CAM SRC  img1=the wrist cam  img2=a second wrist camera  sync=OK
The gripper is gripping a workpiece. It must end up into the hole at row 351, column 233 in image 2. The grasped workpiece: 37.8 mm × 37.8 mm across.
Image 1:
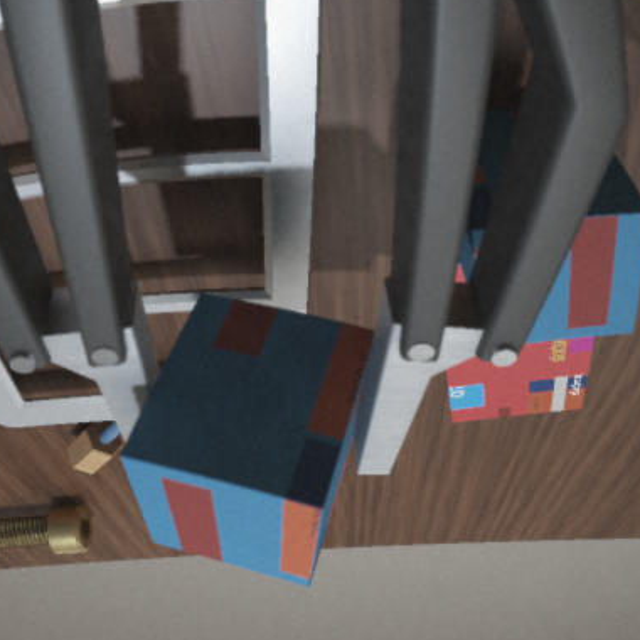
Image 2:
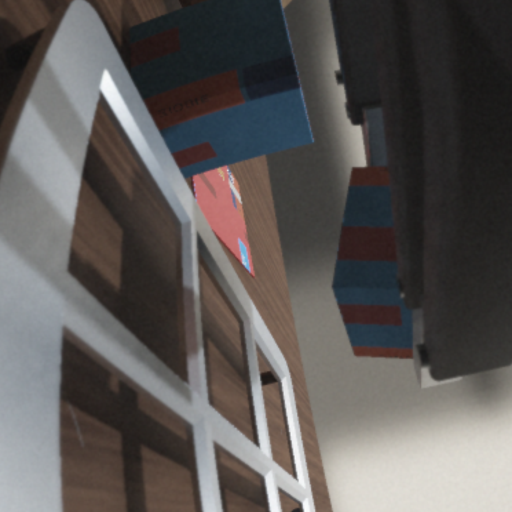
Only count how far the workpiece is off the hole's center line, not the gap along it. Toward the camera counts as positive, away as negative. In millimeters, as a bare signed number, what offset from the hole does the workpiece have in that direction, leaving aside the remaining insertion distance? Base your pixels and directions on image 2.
-21.7

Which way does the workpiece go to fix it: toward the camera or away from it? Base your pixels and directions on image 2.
Toward the camera, 21.7 mm.

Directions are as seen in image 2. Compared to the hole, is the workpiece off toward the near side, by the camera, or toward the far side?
Toward the far side, 21.7 mm.

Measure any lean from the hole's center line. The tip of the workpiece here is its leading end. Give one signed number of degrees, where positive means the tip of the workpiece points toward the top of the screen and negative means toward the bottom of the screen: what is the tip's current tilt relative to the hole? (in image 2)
14

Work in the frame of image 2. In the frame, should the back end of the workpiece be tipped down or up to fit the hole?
up

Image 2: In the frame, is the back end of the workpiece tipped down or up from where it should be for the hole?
down

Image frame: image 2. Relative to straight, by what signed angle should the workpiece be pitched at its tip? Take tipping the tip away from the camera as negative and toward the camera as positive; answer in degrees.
+11°

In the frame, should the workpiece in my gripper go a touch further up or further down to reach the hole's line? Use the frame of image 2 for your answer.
down
